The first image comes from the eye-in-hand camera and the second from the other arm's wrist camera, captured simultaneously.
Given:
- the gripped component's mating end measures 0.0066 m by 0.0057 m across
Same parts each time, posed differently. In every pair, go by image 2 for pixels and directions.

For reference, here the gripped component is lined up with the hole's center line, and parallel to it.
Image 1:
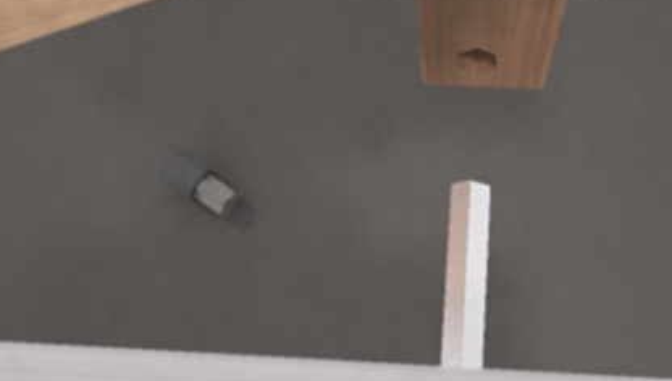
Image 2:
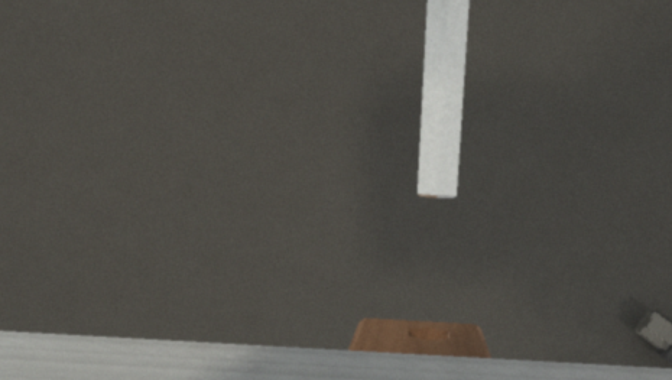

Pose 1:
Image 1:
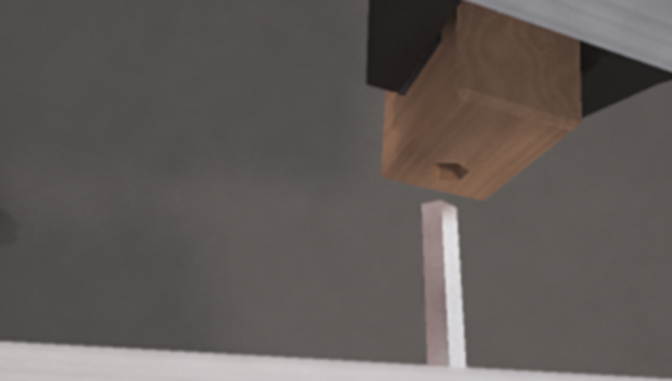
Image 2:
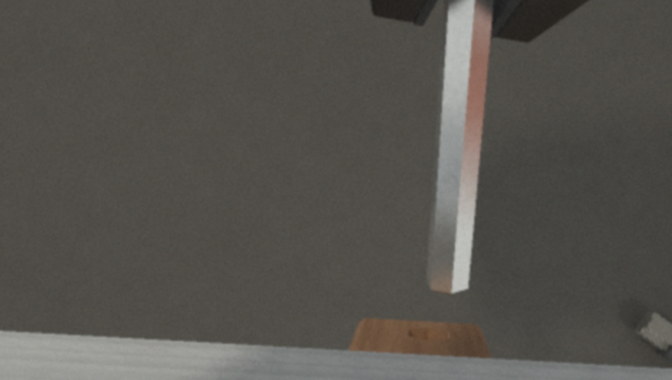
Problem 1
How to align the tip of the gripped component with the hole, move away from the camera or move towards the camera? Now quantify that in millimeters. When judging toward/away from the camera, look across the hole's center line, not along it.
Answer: away, 1 mm

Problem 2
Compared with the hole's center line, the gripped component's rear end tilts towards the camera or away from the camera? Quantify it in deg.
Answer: towards, 10 degrees

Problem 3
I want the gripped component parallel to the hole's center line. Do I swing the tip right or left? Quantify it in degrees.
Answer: 0 degrees

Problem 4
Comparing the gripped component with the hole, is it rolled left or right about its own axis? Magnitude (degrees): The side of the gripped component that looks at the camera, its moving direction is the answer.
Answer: right, 10 degrees
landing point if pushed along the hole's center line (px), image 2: (443, 336)

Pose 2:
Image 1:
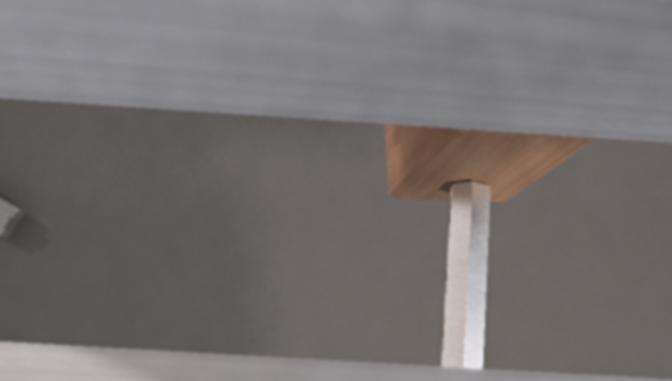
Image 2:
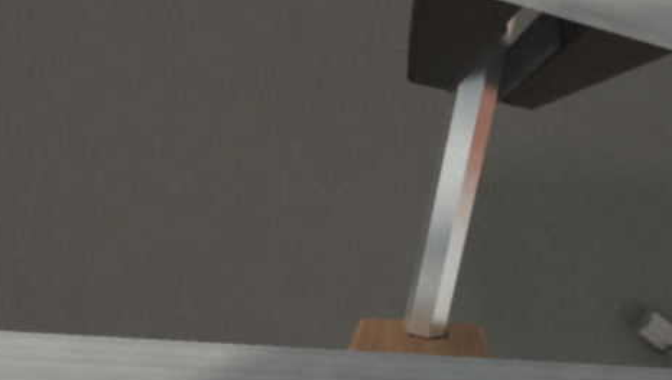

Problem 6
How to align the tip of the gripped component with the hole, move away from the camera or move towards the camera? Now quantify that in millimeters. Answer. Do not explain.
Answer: away, 1 mm

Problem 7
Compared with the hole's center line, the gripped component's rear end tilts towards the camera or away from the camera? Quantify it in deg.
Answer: towards, 2 degrees

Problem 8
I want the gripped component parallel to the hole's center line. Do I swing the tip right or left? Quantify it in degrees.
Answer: right, 8 degrees

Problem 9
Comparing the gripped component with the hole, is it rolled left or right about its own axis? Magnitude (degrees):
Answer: right, 16 degrees
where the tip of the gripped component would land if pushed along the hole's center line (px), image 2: (422, 335)

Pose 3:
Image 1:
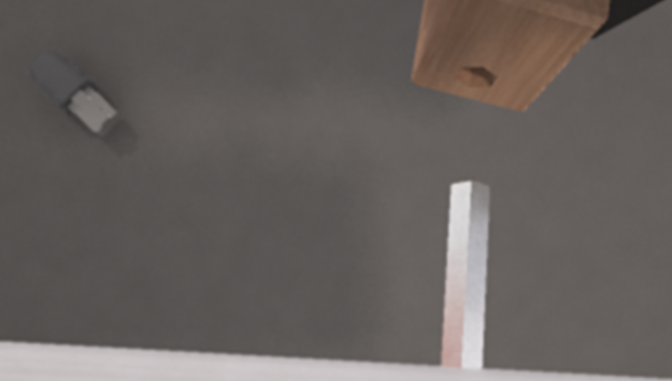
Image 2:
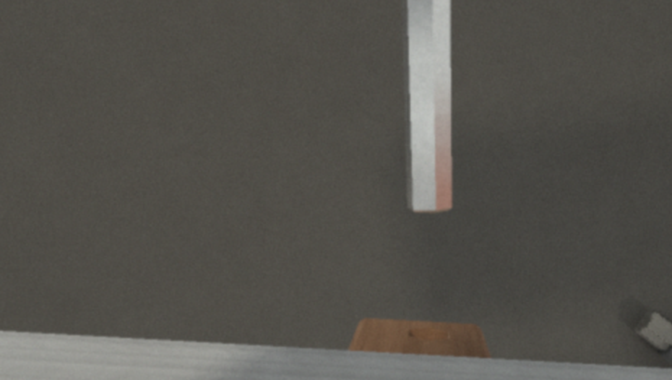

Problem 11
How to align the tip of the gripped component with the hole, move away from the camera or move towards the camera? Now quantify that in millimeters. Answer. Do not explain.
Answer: away, 3 mm

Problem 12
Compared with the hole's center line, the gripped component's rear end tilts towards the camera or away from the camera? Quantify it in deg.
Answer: towards, 4 degrees

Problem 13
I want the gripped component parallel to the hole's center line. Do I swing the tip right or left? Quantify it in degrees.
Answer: left, 4 degrees

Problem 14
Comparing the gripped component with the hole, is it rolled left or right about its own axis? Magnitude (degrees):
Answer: right, 15 degrees
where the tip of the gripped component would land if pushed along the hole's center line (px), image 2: (422, 339)
